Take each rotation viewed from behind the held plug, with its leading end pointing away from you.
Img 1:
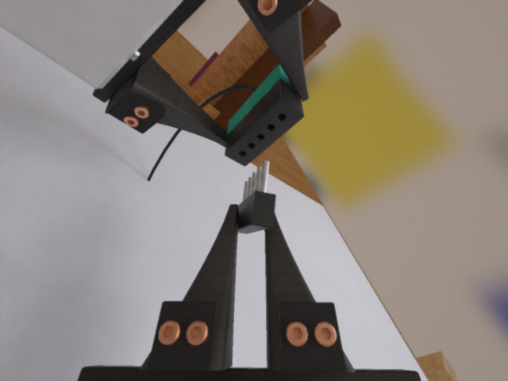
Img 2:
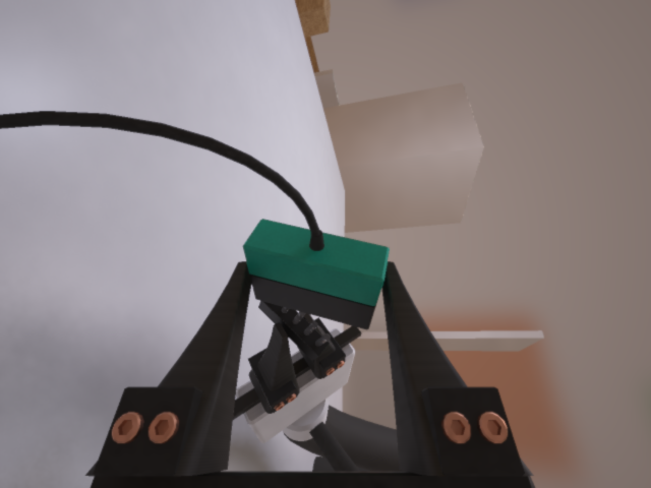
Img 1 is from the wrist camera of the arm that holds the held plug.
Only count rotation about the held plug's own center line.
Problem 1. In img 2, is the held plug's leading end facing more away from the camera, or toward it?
Toward

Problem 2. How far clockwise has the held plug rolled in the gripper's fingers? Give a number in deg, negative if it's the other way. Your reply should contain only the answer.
17

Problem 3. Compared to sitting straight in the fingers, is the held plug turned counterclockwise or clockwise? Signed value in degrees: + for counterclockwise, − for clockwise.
-17
